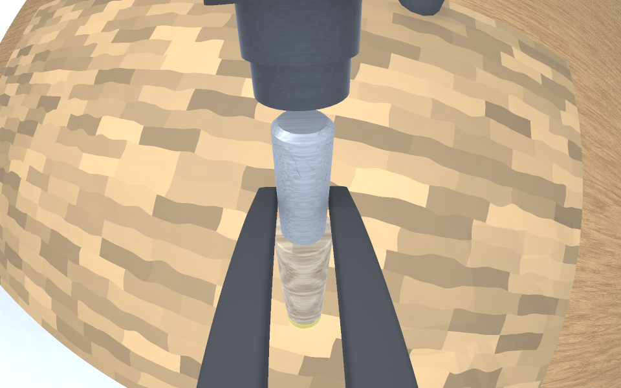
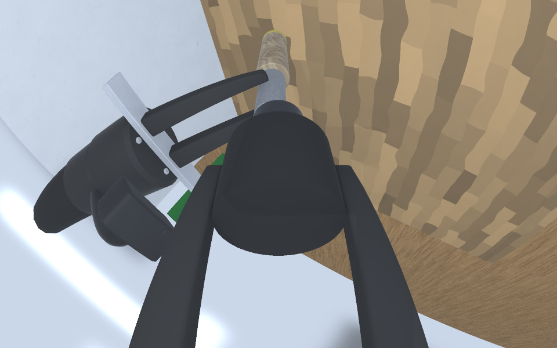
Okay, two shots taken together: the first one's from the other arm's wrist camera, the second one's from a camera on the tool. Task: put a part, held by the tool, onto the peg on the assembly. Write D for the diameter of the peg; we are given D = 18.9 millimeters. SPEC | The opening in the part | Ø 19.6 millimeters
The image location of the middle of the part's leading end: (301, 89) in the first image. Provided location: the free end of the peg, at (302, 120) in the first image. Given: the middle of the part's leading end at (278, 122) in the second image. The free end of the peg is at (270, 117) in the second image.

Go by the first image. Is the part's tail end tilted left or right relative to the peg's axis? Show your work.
Leading end at (301, 89)
20 mm back along its center line: (299, 22)
If it were straight, that would be at (301, 22)
The difference has a component of 2.5 px left
At about 3.89 px/mm, that's 2.5 / 3.89 = 0.6 mm
Its tail end leans asin(0.6 / 20) = 2° that way, so its leading end points right
Answer: left
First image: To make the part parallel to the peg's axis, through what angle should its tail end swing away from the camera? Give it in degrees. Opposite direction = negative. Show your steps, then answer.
If it were straight, the part would be seen about 65° from end-on
It's seen about 67° from end-on
Its tail end leans 67 - 65 = 2° away from the camera, so its leading end points toward the camera
Answer: -2
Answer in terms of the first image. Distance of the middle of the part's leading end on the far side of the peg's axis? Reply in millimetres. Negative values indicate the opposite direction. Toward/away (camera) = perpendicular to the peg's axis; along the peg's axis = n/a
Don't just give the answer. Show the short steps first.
The first image: leading end at (301, 89), peg at (302, 120)
The second image: leading end at (278, 122), peg at (270, 117)
Let g be the gap along the axis, d the offset away from the first image's camera, and s the offset to the right in the first image
s ≈ -0.3 mm
In the first image it looks 9.0 mm out along the axis: 0.86 g + 0.52 d = 9.0
In the second image it looks 4.3 mm across the axis (right is positive): 0.91 d + 0.42 s = 4.3
Solving: g = 7.5 mm, d = 4.9 mm
Answer: +4.9
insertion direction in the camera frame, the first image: [-0.02, 0.69, 0.72]
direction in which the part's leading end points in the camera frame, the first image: [0.02, 0.70, 0.71]
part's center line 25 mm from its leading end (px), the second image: (278, 152)
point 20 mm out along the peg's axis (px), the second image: (269, 140)
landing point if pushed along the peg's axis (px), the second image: (278, 114)
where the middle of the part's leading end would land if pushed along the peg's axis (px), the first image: (301, 112)
